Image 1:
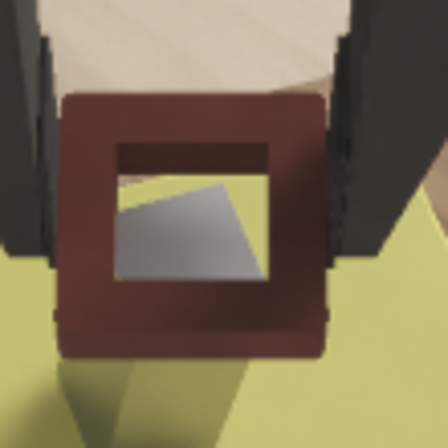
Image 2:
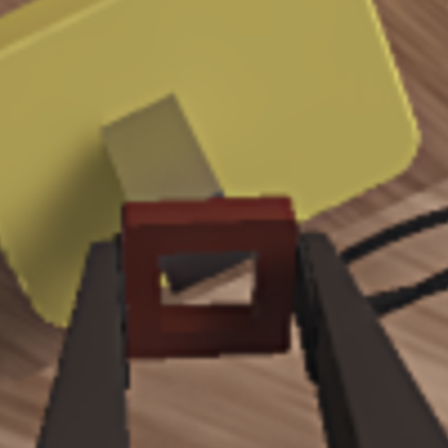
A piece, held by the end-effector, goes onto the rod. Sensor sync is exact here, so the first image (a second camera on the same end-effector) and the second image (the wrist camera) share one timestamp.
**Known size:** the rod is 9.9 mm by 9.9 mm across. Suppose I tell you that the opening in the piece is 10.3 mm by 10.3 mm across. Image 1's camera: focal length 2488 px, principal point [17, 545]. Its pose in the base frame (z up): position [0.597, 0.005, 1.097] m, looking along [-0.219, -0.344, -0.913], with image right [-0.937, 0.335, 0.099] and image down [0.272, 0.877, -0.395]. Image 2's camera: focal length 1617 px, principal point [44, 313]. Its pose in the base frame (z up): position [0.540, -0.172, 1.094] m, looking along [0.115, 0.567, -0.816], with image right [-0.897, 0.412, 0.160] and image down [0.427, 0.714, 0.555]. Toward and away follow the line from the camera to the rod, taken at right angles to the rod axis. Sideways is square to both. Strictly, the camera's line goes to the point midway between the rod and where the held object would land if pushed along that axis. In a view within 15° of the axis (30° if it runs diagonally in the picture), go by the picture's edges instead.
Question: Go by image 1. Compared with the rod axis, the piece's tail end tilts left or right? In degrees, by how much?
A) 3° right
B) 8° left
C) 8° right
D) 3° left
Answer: B
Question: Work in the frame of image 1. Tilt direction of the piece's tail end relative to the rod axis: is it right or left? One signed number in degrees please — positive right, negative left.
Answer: -8
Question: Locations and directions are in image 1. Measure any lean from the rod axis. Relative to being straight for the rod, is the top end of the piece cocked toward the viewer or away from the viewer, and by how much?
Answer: Toward the viewer, 5°
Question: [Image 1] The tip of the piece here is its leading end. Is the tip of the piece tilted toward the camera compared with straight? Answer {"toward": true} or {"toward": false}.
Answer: {"toward": false}
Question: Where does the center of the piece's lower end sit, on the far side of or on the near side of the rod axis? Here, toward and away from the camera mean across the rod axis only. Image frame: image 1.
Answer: near side
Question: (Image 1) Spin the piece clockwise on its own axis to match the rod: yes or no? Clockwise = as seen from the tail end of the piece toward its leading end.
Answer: no
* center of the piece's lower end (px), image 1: [191, 242]
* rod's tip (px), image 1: [183, 258]
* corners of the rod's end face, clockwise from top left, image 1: [93, 216], [222, 182], [274, 300], [143, 335]
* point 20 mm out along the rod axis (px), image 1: [234, 99]
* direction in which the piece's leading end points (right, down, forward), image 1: [0.06, 0.35, 0.93]
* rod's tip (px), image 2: [197, 244]
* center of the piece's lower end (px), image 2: [205, 266]
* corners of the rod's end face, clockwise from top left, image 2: [140, 230], [223, 190], [254, 257], [173, 295]
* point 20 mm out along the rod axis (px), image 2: [245, 347]
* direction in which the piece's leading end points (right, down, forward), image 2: [-0.01, -0.61, 0.79]
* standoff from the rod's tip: 3.5 mm
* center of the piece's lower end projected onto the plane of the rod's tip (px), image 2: [197, 249]
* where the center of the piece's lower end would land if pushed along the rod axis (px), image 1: [183, 267]
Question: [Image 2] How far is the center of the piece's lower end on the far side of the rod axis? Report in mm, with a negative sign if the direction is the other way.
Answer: 0.7
